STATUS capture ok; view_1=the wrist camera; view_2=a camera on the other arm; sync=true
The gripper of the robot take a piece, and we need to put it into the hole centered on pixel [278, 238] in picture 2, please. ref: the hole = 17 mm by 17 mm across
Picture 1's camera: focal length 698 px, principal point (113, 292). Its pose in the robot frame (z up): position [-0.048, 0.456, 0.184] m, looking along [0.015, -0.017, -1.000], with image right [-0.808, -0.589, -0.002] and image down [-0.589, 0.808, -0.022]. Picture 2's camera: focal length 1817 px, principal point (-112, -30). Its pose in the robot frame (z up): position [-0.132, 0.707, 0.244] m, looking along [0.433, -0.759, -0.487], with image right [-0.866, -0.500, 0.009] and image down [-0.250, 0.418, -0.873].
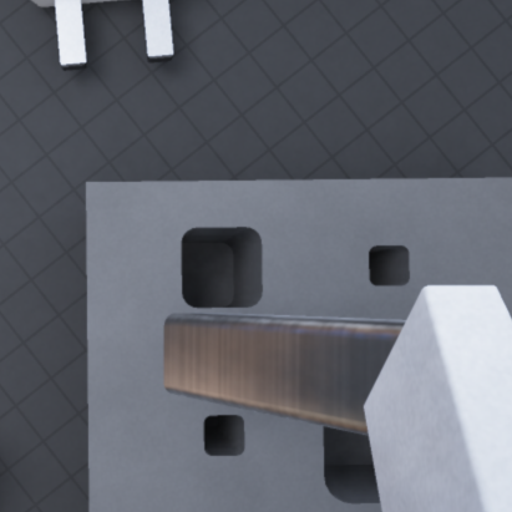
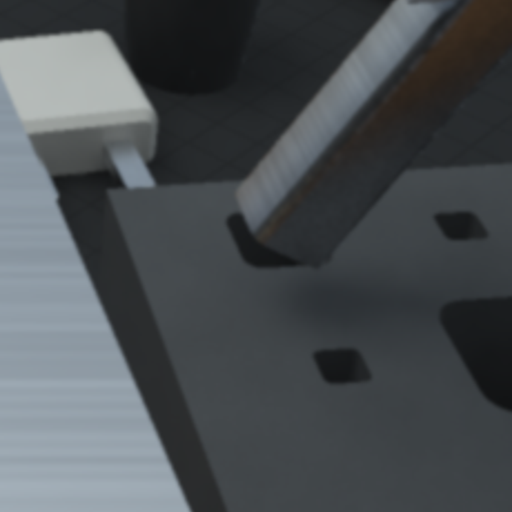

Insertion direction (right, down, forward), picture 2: [-0.01, 0.87, 0.49]
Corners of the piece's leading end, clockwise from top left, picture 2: (231, 187), (297, 218), (323, 272), (255, 241)

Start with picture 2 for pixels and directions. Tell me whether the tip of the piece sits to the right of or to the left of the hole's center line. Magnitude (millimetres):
Left, 0.5 mm

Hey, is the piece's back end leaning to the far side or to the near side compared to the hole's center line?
Far side

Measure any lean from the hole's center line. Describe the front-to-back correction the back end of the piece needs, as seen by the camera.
Leaning toward the camera
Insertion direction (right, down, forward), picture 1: [0.00, 0.02, 1.00]
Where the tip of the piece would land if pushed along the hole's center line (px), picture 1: (187, 347)

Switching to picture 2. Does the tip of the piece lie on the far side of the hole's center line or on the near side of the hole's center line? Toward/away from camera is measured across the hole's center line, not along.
Near side

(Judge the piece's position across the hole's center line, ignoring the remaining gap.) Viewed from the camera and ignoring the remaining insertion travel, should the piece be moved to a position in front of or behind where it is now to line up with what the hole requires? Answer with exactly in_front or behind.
behind
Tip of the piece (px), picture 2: (277, 229)
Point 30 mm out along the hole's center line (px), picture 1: (249, 257)
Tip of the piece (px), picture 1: (196, 352)
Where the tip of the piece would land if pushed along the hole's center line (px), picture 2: (267, 299)
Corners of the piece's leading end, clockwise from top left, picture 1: (164, 313), (227, 312), (226, 389), (163, 394)
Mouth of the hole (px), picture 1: (221, 267)
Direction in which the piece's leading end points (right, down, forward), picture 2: [-0.52, 0.76, 0.38]
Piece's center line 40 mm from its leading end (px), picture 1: (373, 373)
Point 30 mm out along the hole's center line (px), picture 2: (297, 102)
